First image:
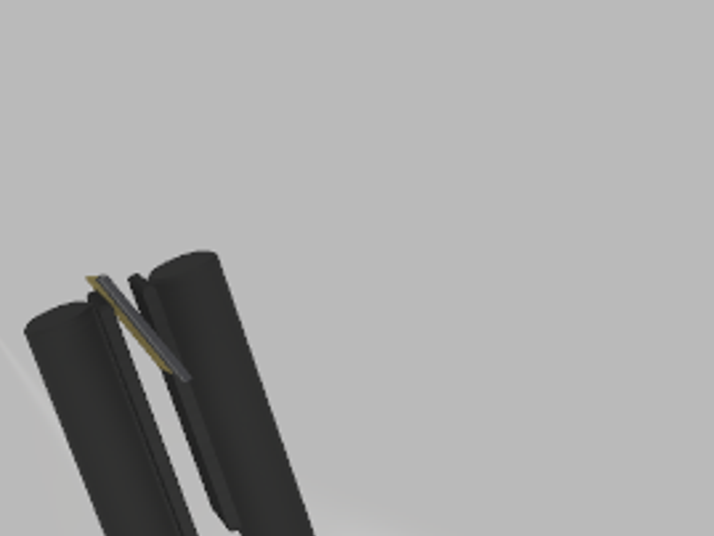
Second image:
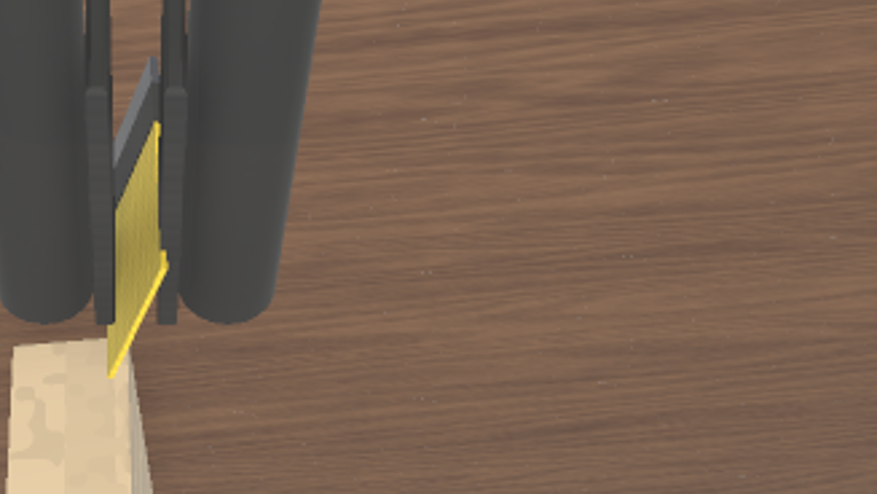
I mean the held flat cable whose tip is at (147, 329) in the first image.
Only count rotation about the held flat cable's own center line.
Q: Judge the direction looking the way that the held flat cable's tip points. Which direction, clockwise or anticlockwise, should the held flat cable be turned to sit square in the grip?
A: anticlockwise

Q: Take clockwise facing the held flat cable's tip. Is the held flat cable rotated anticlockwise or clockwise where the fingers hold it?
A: anticlockwise

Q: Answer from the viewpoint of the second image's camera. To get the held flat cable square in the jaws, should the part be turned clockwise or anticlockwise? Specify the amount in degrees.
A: anticlockwise, 18°
